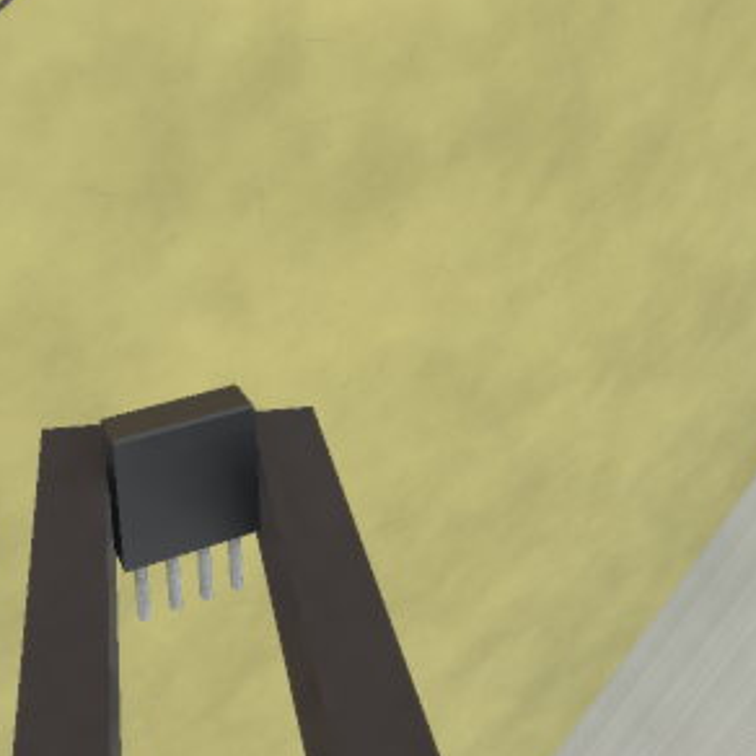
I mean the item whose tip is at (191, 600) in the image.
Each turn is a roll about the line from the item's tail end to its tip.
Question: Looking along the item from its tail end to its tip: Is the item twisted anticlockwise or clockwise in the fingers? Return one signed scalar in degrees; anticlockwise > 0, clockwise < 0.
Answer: 16.2

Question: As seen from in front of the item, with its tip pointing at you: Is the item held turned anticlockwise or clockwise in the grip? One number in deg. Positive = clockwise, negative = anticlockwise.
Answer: 16.2
